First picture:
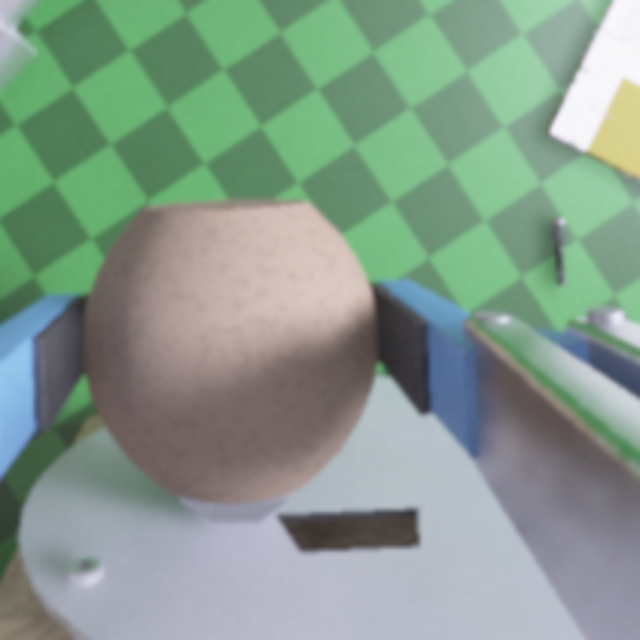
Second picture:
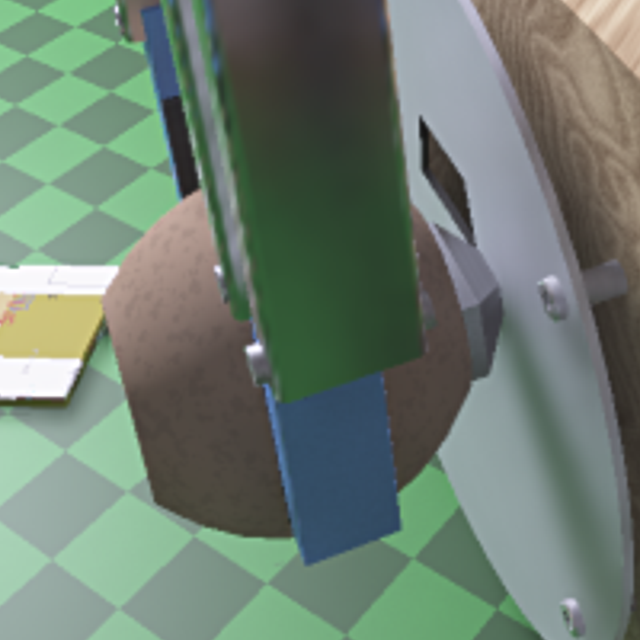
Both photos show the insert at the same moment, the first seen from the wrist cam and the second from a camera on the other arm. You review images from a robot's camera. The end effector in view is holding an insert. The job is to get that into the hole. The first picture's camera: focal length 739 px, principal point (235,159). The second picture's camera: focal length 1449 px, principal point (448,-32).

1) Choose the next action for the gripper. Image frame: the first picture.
Roll the insert 5° counterclockwise, as seen from its tail end. Shift the insert 22 mm right and 4 mm toward the camera. Then guide it straight in.
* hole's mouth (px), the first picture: (353,529)
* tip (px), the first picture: (237,516)
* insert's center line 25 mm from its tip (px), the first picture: (232,385)
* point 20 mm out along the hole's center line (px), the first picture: (348,421)
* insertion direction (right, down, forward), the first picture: [0.04, 1.00, 0.00]
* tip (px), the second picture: (489,279)
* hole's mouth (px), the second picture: (444,179)
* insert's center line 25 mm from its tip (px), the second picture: (344,327)
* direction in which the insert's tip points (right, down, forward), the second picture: [0.93, -0.24, 0.28]
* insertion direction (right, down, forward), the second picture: [0.93, -0.25, 0.28]
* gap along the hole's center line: 1 mm
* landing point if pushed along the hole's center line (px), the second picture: (495,277)
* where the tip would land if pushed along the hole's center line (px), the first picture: (237,520)
